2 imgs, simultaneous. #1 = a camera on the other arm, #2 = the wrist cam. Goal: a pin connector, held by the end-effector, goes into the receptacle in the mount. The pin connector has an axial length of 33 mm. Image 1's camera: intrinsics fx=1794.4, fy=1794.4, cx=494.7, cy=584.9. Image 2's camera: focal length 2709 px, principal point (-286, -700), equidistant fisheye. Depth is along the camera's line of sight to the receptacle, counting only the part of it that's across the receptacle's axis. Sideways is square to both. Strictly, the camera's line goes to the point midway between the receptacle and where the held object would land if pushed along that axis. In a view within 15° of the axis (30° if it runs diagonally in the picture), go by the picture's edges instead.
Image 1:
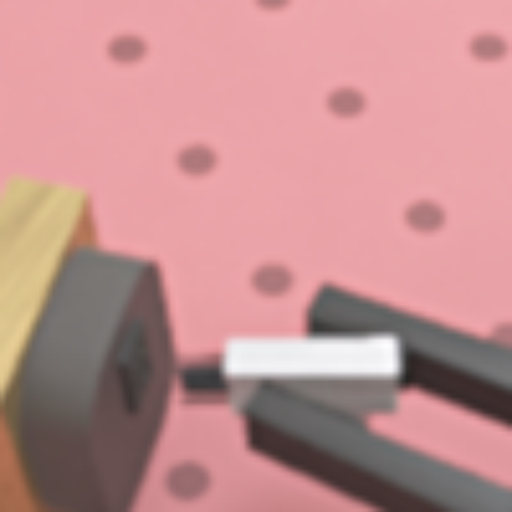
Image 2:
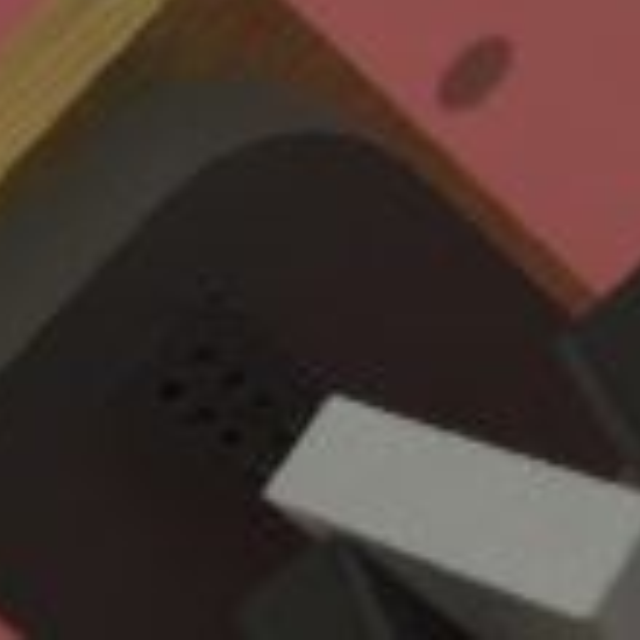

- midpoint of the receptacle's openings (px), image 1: (140, 368)
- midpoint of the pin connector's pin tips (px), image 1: (178, 380)
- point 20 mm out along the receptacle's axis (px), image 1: (269, 395)
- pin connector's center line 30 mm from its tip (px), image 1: (378, 377)
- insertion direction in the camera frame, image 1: [-0.98, -0.21, 0.06]
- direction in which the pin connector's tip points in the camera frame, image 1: [-1.00, 0.02, -0.06]
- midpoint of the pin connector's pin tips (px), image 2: (280, 468)
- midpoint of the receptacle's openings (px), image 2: (233, 413)
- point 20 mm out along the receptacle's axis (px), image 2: (385, 579)
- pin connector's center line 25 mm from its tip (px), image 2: (579, 579)
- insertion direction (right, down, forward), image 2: [-0.20, -0.04, 0.98]
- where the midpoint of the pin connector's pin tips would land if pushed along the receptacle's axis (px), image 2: (239, 423)
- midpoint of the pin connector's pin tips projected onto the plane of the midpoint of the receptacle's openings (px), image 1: (140, 372)
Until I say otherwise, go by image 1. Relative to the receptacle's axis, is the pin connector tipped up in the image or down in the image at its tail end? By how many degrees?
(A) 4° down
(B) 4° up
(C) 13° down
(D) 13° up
D
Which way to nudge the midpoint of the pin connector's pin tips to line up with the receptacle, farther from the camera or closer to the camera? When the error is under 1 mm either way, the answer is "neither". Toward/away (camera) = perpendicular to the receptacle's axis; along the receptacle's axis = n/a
neither
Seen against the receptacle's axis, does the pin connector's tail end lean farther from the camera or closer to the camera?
farther
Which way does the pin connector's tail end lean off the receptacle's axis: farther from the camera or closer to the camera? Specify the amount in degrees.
farther, 8°
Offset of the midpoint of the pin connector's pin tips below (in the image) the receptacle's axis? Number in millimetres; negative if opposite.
+0.6
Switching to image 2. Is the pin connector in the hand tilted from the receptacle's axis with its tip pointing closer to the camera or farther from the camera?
farther
